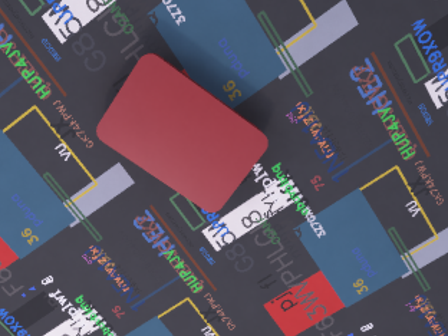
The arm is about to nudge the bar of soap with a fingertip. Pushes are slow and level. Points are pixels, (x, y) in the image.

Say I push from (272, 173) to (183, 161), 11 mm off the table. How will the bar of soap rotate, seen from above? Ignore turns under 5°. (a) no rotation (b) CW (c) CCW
b
